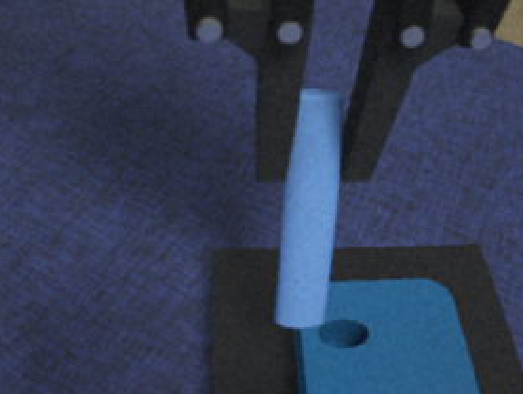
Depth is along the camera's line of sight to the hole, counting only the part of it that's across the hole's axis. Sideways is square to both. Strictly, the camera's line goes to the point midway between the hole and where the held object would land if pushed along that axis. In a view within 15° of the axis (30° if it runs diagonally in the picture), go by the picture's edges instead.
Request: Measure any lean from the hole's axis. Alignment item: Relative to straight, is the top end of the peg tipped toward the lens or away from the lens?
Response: The top end is tipped 23° away from the lens.

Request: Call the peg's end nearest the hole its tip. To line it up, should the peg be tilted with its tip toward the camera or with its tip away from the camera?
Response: Tilt it 23° with its tip away from the camera.

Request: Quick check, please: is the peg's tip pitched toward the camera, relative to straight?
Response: Yes

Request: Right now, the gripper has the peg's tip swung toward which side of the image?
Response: Right

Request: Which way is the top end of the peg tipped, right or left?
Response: It's tipped left.

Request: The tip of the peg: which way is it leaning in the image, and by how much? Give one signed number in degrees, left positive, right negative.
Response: -8°

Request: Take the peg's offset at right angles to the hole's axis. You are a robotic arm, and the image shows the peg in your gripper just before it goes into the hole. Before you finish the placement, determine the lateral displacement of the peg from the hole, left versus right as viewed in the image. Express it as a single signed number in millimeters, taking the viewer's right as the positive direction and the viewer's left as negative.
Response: -13.7 mm

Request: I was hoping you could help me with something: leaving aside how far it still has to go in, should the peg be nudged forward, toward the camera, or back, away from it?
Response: back
